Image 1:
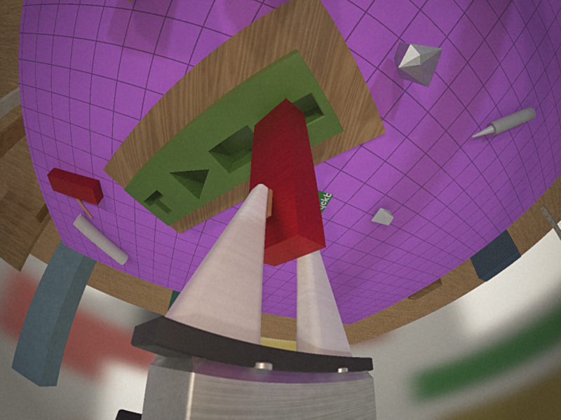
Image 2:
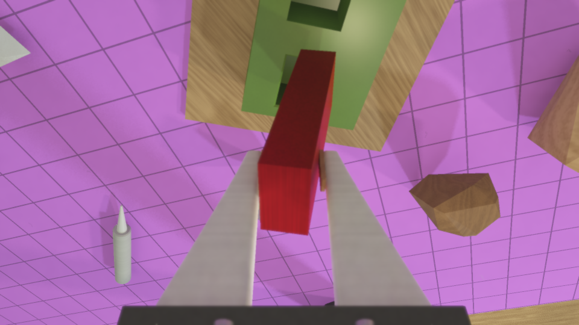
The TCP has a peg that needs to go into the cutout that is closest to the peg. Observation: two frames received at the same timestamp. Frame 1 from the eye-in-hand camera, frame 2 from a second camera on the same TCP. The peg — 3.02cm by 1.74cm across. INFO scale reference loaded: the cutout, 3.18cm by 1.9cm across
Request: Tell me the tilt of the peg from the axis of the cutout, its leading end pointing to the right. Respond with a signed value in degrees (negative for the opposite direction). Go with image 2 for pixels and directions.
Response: 9.2
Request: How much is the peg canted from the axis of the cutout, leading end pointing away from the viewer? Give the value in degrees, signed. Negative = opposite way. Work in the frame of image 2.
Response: 6.9
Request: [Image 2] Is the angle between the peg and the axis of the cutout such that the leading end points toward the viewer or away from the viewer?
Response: Away
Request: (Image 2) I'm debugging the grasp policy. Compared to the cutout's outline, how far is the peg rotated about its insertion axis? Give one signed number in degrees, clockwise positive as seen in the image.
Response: -12.2°
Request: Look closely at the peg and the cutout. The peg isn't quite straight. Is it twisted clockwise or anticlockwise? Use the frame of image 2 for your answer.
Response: anticlockwise
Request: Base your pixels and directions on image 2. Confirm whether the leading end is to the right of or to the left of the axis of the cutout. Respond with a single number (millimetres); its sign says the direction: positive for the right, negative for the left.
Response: 10.1
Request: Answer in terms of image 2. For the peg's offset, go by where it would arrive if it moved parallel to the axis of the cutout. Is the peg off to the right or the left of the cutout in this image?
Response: The right
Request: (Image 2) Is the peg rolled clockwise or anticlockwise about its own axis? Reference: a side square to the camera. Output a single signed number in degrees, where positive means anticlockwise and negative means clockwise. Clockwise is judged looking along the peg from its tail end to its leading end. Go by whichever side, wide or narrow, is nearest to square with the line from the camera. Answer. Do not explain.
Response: 10.8
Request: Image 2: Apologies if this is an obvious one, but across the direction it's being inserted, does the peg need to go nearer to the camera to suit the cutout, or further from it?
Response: further
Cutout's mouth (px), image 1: (298, 115)
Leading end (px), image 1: (278, 119)
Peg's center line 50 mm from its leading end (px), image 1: (281, 173)
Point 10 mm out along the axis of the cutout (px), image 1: (298, 121)
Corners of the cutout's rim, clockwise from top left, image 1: (271, 116), (311, 94), (324, 115), (286, 135)
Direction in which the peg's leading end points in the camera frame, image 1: [-0.03, -0.84, 0.55]
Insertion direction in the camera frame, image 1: [0.02, -0.71, 0.70]
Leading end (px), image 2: (316, 78)
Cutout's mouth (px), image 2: (298, 85)
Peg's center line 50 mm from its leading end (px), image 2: (302, 131)
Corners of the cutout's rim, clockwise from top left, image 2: (286, 56), (322, 63), (307, 111), (275, 105)
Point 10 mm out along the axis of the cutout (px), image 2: (298, 95)
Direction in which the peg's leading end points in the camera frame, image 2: [0.17, -0.60, 0.78]
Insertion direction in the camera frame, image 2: [0.00, -0.69, 0.73]
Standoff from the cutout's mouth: 8.0 mm
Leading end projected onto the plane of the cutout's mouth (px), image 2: (316, 70)
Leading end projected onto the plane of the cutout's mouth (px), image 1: (279, 115)
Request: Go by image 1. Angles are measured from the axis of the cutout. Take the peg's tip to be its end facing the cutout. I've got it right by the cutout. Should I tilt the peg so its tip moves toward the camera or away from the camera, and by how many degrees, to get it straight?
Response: Tip away from the camera, 11.3°
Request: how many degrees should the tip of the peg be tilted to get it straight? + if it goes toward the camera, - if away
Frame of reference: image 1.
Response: -11.3°
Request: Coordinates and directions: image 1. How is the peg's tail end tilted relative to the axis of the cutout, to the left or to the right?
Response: Right
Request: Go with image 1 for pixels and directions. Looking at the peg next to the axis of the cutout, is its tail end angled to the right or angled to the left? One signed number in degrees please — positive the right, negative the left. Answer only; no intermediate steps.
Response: 1.9
